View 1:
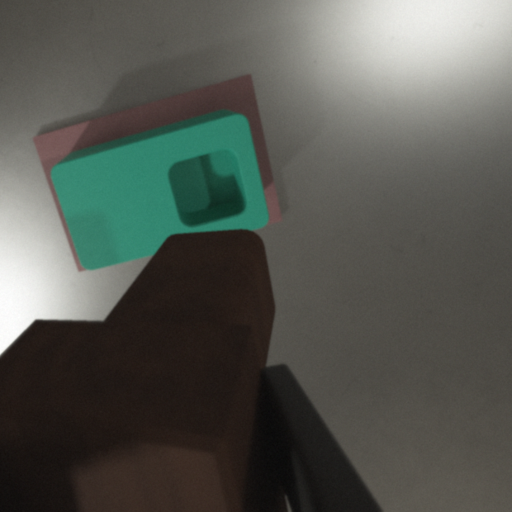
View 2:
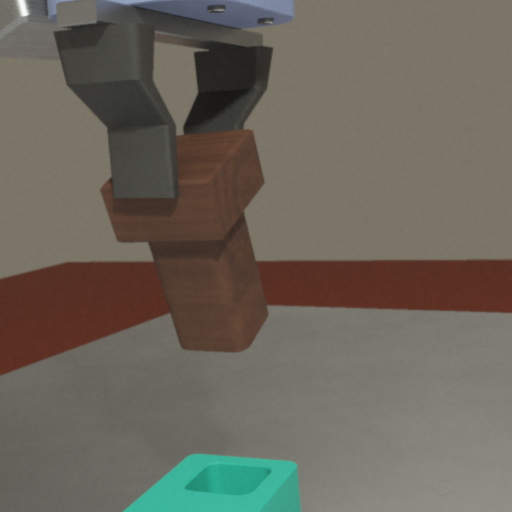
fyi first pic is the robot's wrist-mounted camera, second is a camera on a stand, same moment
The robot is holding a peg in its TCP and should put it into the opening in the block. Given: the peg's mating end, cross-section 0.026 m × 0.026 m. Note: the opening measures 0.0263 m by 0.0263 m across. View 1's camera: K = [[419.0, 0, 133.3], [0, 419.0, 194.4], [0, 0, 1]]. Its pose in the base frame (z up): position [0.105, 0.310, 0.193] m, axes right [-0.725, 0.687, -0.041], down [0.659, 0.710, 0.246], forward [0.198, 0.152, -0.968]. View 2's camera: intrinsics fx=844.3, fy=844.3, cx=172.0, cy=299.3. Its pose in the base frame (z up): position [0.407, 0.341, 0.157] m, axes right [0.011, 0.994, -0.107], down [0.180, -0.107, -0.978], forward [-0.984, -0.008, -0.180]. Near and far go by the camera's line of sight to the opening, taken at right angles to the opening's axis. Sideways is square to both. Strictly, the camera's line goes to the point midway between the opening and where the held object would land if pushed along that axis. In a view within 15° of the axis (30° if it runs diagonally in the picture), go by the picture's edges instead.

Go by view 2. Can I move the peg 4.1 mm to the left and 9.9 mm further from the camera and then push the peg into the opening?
Not yet. Tilt the peg's back end 9 degrees to the right and 20 degrees further from the camera, pivoting on its tip. Twist it 2 degrees anticlockwise, as seen from its back end. Then make that move, and slide it straight in.
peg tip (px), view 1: (217, 277)
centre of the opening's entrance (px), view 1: (208, 188)
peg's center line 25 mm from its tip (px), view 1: (191, 339)
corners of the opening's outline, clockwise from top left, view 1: (166, 165), (234, 146), (249, 211), (183, 228)
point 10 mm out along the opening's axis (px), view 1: (212, 195)
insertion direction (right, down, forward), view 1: [0.04, -0.25, 0.97]
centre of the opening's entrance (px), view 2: (228, 477)
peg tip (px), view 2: (224, 328)
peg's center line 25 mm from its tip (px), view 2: (207, 266)
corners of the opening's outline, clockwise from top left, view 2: (180, 488), (210, 461), (274, 466), (248, 495)
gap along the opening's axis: 57.9 mm
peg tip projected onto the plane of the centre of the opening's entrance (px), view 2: (240, 487)
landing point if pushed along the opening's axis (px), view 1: (194, 212)
